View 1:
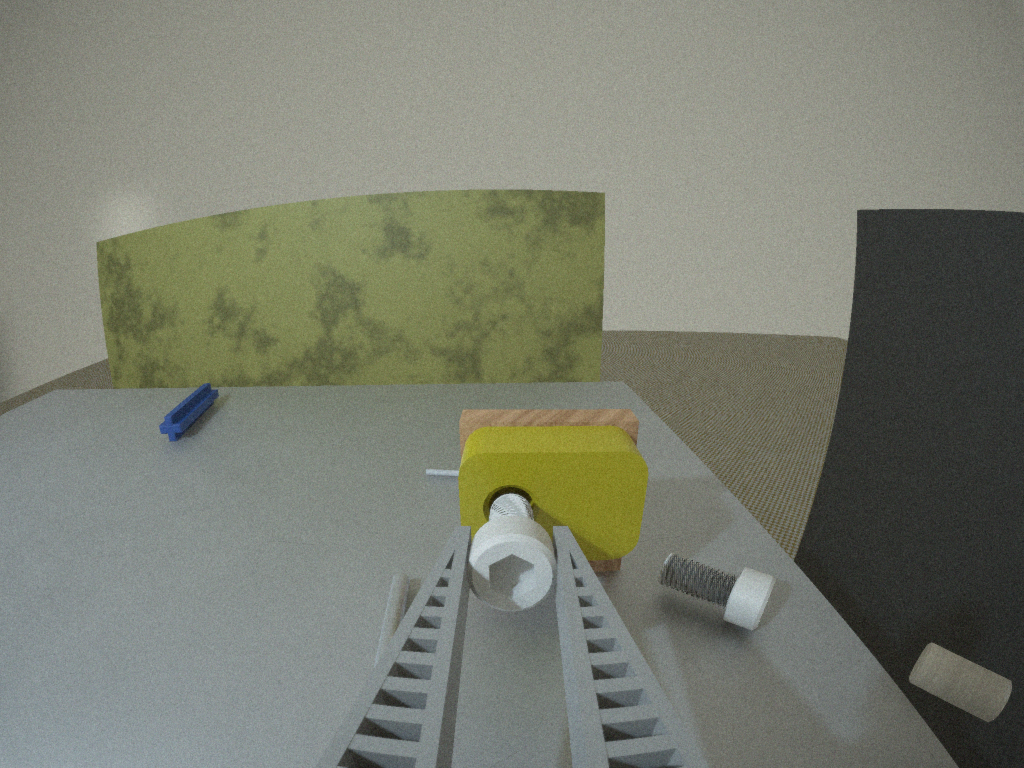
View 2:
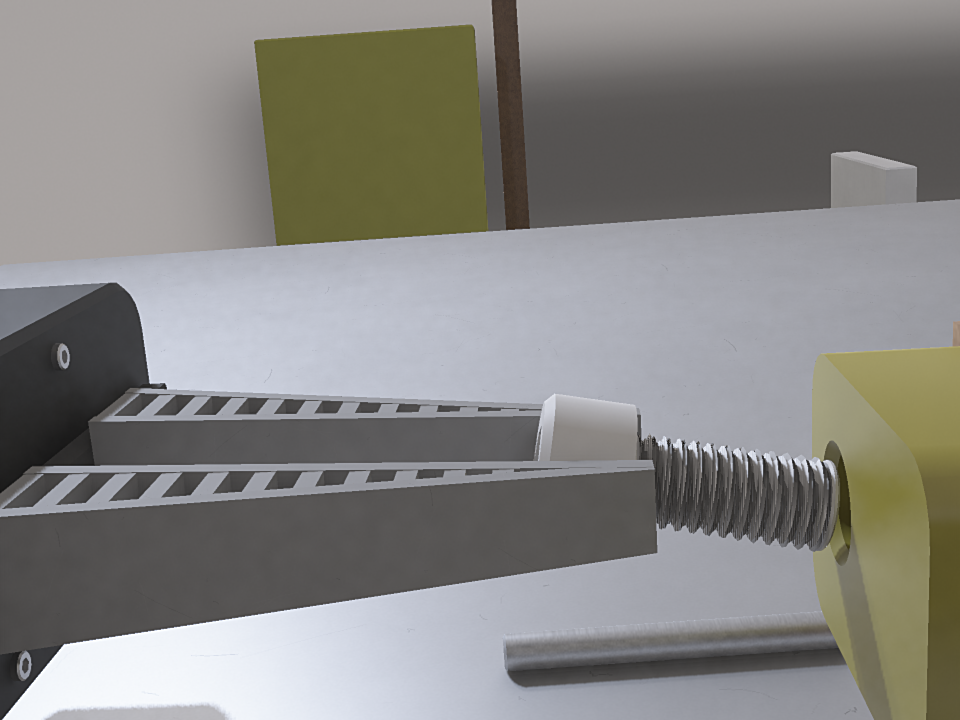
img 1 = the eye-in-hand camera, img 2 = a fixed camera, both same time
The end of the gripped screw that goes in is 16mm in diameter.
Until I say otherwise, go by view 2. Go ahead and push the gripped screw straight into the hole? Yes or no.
No. Tilt the gripped screw's tail end 11° toward the bottom of the picture and 5° further from the camera, pivoting on its leading end. Then push it straight in.
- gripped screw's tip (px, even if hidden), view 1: (511,512)
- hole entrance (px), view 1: (511,509)
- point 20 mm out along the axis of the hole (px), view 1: (511,540)
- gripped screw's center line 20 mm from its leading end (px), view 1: (511,534)
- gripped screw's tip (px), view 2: (826,505)
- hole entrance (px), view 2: (836,502)
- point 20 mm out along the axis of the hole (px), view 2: (716,508)
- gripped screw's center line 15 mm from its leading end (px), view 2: (738,493)
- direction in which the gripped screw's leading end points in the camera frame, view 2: [0.99, 0.14, -0.01]
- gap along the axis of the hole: 2 mm
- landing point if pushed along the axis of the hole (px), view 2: (836,505)
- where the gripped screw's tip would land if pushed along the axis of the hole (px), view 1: (511,510)
